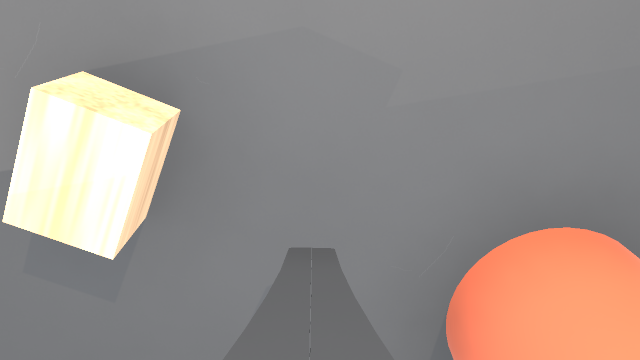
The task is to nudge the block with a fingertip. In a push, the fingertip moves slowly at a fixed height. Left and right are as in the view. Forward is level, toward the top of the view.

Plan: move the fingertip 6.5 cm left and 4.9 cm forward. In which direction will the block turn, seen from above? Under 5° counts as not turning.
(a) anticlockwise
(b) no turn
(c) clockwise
a
